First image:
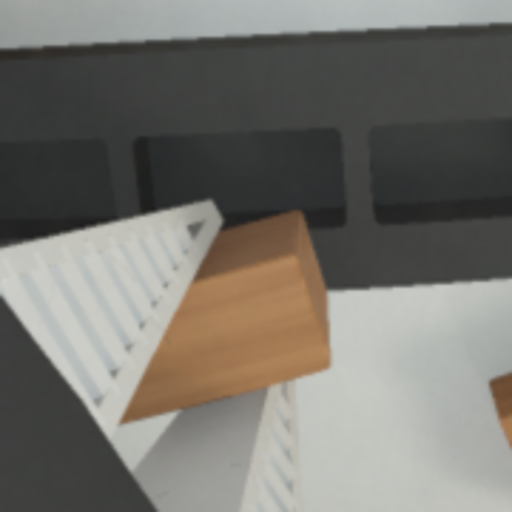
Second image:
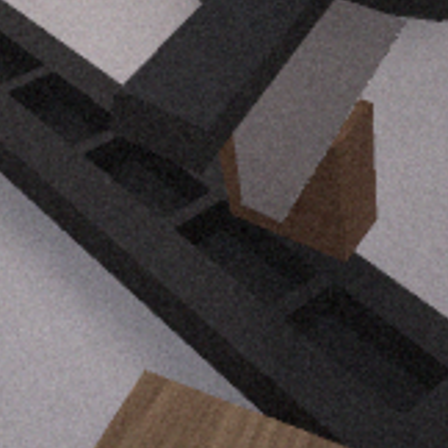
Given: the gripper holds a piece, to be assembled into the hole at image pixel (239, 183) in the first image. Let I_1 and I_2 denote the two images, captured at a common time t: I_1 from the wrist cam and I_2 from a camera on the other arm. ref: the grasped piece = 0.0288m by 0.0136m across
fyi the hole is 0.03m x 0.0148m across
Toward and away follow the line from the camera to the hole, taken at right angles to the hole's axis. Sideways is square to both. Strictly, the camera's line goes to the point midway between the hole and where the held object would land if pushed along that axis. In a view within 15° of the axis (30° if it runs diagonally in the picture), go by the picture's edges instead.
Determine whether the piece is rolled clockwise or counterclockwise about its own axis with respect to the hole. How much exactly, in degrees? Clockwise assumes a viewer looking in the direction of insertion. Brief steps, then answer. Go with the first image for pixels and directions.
Across its leading end, its midline runs from (124,307) to (315,254)
Matched to the hole, that would run from (119,286) to (319,275)
So it's rolled about 12° counterclockwise
So: counterclockwise, 12°

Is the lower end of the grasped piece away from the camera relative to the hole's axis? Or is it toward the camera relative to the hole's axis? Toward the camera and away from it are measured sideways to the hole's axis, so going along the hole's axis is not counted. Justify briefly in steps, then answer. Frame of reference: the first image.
The first image: leading end at (218,281), hole at (239,183)
The second image: leading end at (303,216), hole at (245,249)
Let g be the gap along the axis, d the offset away from the first image's camera, and s the offset to the right in the first image
s ≈ 2.1 mm
In the first image it looks 14.1 mm out along the axis: 0.32 g + 0.95 d - 0.02 s = 14.1
In the second image it looks 7.6 mm out along the axis: 0.71 g + 0.23 d + 0.67 s = 7.6
Solving: g = 4.4 mm, d = 13.4 mm
So: away

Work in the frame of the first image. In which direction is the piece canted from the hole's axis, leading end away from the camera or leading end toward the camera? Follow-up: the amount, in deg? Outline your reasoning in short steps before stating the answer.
If it were straight, the piece would be seen about 25° from end-on
It's seen about 14° from end-on
Its back end leans 25 - 14 = 11° toward the camera, so its leading end points away from the camera
So: away, 11°

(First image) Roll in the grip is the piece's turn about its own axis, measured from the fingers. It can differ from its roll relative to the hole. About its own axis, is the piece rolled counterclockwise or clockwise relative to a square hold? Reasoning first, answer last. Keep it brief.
Across its leading end, its midline runs from (124,307) to (315,254)
Square in the fingers, that would run from (131,323) to (308,238)
So it's rolled about 10° clockwise
So: clockwise

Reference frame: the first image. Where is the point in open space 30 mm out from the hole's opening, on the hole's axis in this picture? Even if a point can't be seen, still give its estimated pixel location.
(207,263)

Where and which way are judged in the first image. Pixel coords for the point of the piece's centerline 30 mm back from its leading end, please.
(191,342)

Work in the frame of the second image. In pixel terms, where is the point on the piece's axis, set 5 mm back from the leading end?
(300,200)

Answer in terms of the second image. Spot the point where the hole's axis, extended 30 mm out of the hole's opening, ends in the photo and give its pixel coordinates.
(249,136)

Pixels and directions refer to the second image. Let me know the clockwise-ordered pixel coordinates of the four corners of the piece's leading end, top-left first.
(264,174), (378,218), (345,263), (230,214)

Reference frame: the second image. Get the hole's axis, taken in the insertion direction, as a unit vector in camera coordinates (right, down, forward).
[-0.02, 0.75, 0.67]

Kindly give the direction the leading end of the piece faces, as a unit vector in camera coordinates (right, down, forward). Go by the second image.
[0.14, 0.69, 0.71]

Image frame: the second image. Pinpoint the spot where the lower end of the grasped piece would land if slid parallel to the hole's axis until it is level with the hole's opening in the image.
(301,231)

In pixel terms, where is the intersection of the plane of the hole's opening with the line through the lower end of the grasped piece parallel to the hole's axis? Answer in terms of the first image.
(222,270)

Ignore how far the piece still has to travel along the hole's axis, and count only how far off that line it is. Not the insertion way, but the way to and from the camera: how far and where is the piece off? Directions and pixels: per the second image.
6.9 mm too far from the camera

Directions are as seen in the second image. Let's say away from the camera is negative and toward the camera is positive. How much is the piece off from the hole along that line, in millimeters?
-6.9 mm
